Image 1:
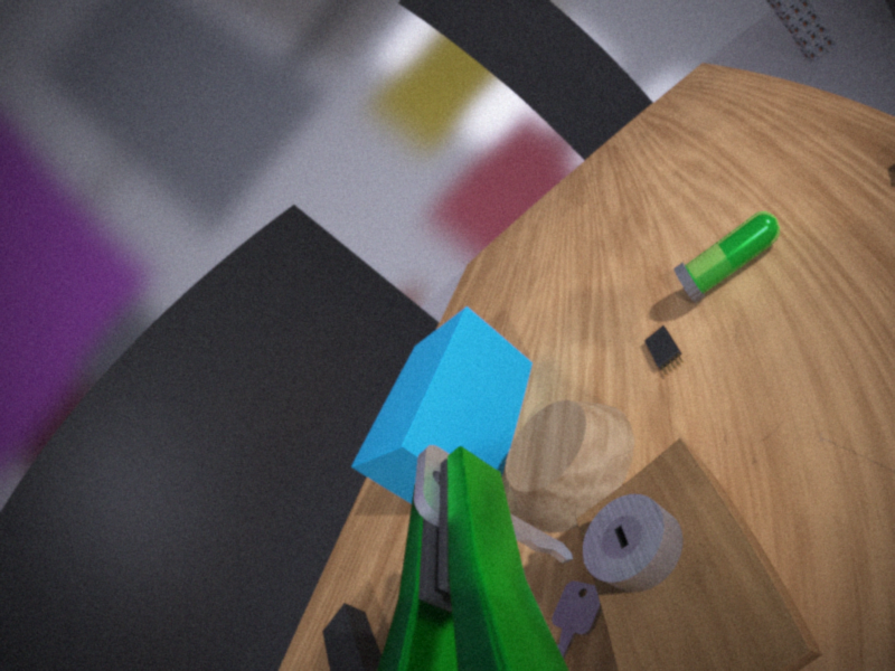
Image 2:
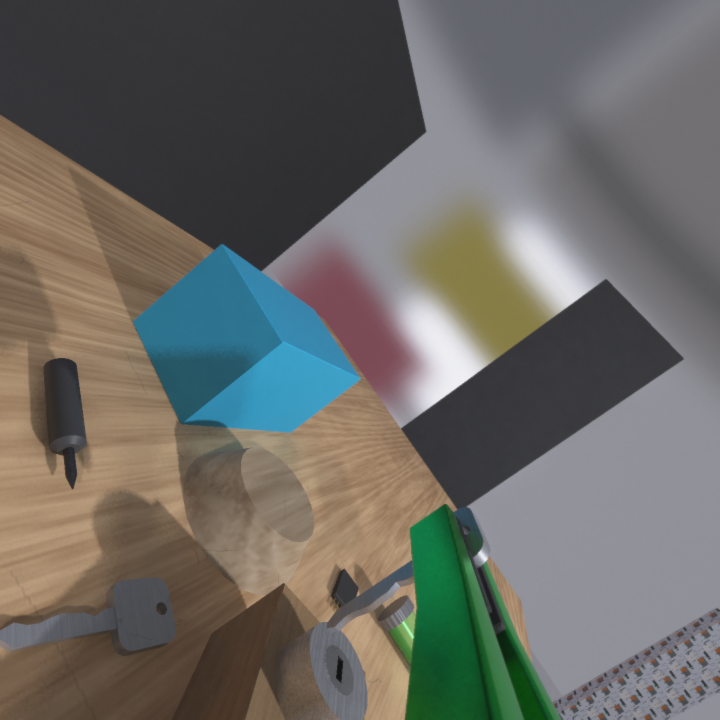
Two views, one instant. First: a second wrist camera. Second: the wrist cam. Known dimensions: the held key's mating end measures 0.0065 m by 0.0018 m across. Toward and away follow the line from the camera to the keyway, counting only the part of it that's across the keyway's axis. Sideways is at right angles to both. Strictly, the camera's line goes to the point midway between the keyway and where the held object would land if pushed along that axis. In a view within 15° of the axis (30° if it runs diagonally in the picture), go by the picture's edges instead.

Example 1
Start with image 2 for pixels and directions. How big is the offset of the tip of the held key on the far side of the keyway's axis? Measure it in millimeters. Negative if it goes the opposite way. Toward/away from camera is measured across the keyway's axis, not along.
-8.5
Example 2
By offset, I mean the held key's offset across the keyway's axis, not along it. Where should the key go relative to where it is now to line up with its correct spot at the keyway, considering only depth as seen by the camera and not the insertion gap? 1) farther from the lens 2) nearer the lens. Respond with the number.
1
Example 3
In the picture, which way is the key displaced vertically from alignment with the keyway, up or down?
Up
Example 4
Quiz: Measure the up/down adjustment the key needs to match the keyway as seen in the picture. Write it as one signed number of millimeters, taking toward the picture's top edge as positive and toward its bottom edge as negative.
-9.8 mm
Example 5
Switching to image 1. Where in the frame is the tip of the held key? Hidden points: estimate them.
(569, 557)
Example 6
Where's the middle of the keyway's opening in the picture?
(621, 536)
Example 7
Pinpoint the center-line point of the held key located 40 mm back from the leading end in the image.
(454, 494)
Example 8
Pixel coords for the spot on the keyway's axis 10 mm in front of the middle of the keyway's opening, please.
(601, 524)
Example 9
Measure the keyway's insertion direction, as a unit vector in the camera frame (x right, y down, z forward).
[0.75, 0.61, 0.25]
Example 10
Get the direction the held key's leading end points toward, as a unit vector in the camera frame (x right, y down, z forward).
[0.75, 0.61, 0.25]
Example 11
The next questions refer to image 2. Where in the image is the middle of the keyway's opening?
(339, 669)
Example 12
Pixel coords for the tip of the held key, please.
(328, 627)
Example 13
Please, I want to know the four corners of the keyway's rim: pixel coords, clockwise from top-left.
(338, 655), (343, 661), (341, 684), (335, 678)
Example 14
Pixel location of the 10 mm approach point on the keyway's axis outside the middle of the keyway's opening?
(367, 651)
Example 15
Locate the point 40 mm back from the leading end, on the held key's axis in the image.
(450, 547)
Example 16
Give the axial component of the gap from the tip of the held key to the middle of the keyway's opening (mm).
6.9 mm
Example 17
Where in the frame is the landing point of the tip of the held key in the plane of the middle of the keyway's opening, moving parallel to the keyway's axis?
(309, 640)
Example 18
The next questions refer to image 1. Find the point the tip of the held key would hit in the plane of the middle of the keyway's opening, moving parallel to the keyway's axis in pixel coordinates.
(584, 565)
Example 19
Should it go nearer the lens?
Yes
